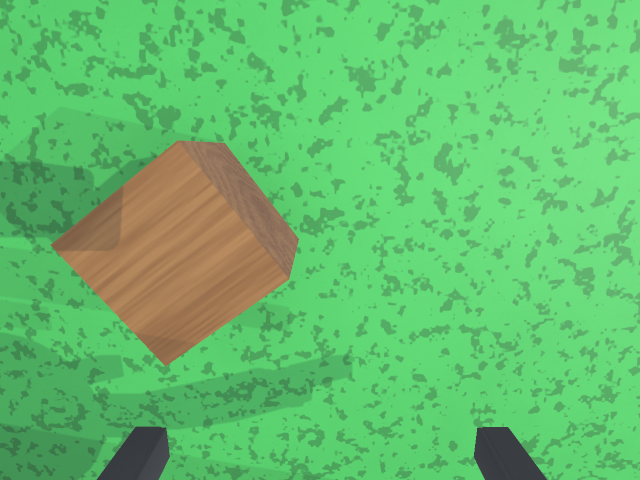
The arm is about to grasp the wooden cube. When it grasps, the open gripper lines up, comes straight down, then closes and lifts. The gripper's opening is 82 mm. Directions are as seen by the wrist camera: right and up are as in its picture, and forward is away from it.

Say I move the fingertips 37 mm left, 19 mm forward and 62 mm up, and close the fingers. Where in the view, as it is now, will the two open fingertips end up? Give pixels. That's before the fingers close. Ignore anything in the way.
(76, 215) and (332, 214)

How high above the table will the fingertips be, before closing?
17 mm

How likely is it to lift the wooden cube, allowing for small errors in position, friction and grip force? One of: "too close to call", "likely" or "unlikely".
likely
